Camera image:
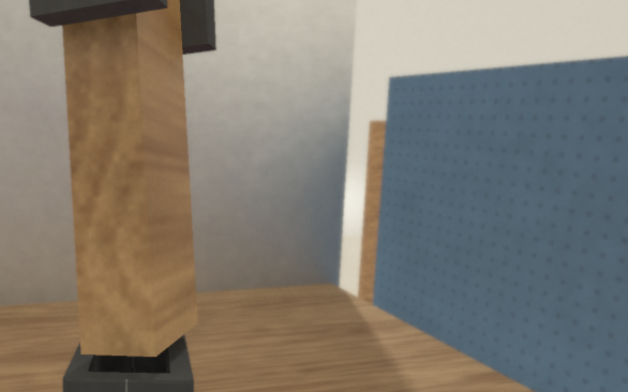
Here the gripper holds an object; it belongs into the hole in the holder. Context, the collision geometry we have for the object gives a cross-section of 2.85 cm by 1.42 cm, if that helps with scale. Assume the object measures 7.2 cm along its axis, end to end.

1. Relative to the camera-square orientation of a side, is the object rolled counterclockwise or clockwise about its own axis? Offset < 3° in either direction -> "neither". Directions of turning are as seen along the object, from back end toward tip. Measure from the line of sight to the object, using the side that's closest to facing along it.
clockwise
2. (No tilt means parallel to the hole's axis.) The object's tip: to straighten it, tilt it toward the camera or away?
Away, by 2°.
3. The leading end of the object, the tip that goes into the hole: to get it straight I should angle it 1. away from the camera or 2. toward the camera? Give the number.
1
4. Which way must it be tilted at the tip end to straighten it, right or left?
left
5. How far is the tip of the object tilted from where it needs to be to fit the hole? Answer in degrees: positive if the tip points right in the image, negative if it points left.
+4°
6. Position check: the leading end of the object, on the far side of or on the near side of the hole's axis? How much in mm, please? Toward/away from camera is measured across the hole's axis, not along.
0.1 mm to the far side
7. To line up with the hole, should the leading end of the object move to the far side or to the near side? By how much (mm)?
0.1 mm to the near side
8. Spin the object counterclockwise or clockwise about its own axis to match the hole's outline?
counterclockwise
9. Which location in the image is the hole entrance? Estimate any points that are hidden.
[132, 349]
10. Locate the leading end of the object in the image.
[144, 337]
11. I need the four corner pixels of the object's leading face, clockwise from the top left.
[81, 354], [136, 322], [197, 323], [155, 356]
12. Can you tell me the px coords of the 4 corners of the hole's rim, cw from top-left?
[102, 330], [166, 331], [170, 373], [87, 371]
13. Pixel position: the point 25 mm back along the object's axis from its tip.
[137, 211]
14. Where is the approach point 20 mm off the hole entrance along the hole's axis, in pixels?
[133, 249]
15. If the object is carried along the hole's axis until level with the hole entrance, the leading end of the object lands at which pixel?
[144, 349]
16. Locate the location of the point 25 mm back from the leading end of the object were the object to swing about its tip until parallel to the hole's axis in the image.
[146, 211]
